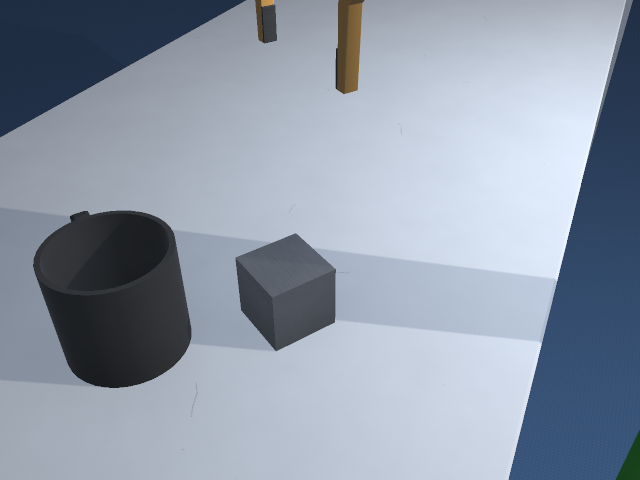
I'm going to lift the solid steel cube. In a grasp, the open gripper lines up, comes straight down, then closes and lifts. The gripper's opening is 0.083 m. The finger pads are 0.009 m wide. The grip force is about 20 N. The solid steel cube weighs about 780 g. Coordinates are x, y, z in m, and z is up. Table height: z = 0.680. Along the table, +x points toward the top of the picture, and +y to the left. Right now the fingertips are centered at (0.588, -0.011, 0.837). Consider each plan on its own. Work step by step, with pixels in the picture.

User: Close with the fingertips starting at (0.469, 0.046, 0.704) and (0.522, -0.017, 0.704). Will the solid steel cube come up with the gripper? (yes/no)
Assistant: Open fingertips: (206, 365) and (316, 301)
Their height above the table: 0.024 m
Way in: a finger hits the solid steel cube at (313, 270).
Answer: no

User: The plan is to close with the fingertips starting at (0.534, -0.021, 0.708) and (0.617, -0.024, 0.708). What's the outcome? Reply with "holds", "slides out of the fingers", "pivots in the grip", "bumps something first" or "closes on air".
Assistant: Open fingertips: (323, 284) and (326, 212)
Their height above the table: 0.028 m
Way in: a finger hits the solid steel cube at (328, 263).
Answer: bumps something first

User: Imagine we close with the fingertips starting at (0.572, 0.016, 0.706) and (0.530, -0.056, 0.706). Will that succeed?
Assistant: Open fingertips: (270, 251) and (376, 290)
Their height above the table: 0.026 m
Way in: clear.
The fingers overlap it by 0.021 m from their tips.
They meet a corner or a slope.
That's too steep for friction to hold.
Answer: No.
